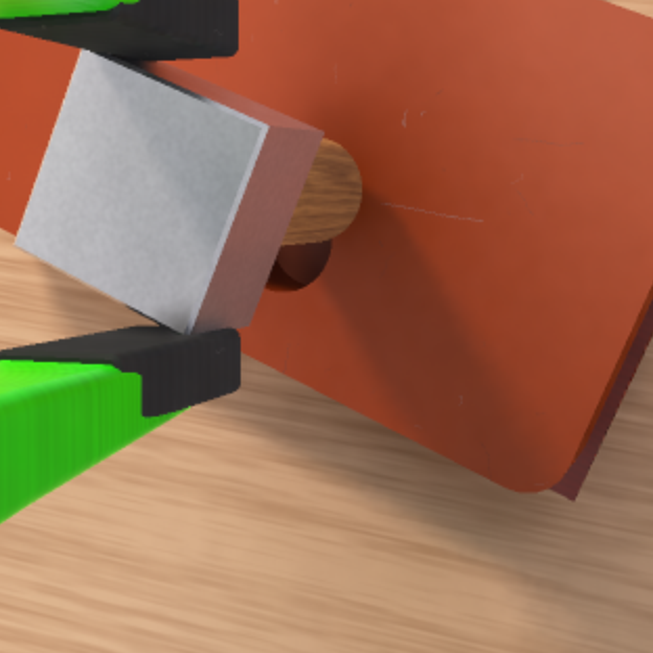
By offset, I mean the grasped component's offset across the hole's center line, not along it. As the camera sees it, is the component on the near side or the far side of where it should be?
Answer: the near side
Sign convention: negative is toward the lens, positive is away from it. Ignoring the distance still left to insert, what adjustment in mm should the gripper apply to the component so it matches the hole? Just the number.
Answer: 7
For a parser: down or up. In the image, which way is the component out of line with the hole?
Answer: up
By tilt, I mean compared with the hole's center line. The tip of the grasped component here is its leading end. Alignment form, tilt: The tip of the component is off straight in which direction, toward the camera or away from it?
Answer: The tip is off straight by 3° toward the camera.
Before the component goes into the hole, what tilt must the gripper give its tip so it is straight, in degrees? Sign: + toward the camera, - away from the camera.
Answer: -3°
